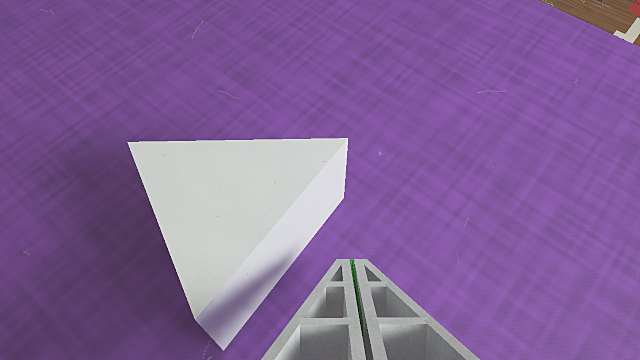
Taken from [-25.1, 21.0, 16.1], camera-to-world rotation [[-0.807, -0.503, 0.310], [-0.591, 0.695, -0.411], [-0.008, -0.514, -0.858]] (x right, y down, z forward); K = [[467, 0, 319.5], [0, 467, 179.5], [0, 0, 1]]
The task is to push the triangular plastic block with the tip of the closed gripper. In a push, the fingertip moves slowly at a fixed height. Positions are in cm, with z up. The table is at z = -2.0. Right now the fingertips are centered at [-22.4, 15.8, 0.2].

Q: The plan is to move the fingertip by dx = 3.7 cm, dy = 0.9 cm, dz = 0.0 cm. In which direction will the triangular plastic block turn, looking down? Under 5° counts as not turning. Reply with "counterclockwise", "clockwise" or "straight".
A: straight

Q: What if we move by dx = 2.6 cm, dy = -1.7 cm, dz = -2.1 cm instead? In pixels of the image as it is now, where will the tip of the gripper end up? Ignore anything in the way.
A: [319, 221]
